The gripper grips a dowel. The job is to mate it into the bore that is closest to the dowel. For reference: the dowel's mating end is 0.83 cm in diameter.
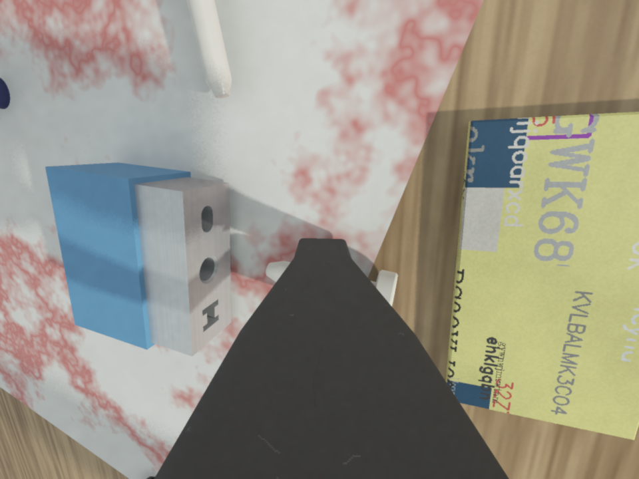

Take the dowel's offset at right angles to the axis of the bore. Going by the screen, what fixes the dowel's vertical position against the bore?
Bring it lower

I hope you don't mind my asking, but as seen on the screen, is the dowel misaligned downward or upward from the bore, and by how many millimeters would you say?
Upward, 5 mm

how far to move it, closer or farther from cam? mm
closer, 2 mm
